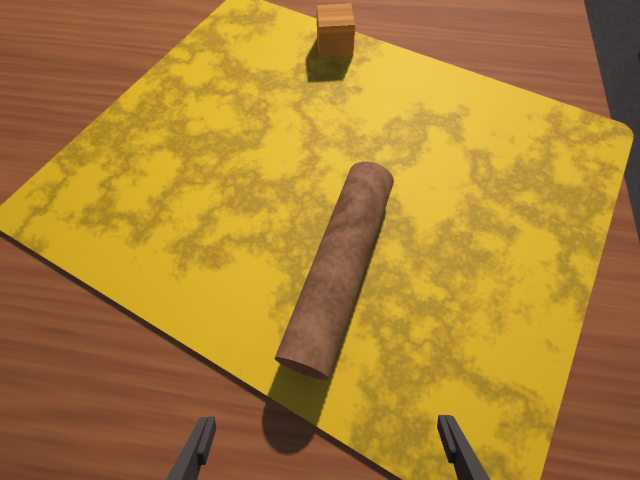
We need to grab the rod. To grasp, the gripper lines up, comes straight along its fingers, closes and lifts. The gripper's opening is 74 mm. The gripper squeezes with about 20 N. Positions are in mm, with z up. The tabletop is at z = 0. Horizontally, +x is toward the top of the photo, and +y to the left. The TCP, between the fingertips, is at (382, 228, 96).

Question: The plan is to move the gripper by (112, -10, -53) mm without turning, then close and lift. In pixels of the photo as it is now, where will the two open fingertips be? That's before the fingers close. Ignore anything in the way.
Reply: (277, 218) and (406, 216)

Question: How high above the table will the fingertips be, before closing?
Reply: 43 mm

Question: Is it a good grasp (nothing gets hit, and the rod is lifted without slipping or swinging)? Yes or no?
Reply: No

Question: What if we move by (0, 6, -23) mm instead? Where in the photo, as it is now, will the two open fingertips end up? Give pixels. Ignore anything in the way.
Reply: (214, 426) and (407, 425)

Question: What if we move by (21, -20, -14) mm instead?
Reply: (282, 366) and (473, 364)
